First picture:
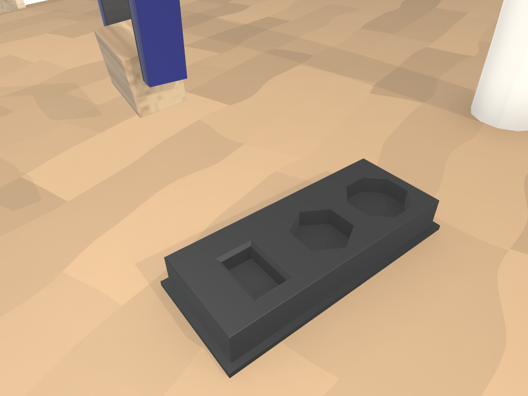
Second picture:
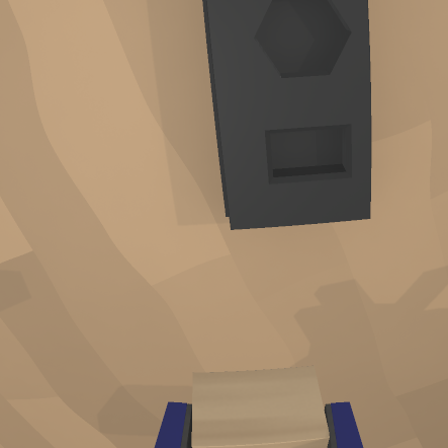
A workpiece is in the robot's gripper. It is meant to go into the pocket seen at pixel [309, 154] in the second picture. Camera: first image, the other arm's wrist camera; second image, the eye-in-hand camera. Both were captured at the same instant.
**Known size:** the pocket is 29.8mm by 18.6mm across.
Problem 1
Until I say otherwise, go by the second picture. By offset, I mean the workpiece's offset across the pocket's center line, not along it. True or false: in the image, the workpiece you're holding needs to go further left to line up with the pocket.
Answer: False

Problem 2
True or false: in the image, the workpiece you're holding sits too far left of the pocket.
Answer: True

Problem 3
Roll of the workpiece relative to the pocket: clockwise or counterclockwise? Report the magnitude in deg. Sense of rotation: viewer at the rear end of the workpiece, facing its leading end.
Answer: Clockwise, 5°

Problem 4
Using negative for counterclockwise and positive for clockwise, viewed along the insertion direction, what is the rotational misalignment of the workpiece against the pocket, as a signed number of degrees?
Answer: +5°

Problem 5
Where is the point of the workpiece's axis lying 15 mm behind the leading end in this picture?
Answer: (259, 441)

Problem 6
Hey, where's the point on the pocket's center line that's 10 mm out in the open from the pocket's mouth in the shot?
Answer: (312, 163)

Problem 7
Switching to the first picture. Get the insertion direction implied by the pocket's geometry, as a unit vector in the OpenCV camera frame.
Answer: [0.01, 0.79, 0.62]

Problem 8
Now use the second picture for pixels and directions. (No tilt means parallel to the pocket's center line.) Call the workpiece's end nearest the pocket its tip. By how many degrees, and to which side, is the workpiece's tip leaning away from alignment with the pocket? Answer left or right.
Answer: 4 degrees, left

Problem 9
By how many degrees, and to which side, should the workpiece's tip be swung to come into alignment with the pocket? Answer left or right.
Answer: 4 degrees, right

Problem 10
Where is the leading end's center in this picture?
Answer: (253, 390)

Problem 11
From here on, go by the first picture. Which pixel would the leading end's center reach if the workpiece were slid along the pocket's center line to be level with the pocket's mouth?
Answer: (181, 265)

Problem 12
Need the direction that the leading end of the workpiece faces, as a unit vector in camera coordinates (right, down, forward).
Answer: [0.05, 0.70, 0.71]

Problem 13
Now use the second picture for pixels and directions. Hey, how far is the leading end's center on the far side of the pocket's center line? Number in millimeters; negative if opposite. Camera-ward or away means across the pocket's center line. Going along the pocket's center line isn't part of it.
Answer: 26

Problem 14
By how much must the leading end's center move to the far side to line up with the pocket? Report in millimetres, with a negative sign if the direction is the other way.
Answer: -26

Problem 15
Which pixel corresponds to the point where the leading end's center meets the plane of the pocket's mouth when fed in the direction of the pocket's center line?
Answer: (255, 219)

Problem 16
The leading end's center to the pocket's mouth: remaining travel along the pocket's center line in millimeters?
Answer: 92 mm

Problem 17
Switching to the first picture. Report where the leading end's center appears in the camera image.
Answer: (148, 91)

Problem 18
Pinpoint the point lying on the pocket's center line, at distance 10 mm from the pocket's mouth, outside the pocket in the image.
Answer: (252, 254)

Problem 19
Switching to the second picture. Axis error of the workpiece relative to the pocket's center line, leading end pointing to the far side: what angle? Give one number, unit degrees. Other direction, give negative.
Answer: -7

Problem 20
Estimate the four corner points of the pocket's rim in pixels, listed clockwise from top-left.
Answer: (270, 134), (346, 129), (347, 173), (273, 179)

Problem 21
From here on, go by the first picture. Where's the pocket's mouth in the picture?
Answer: (253, 268)
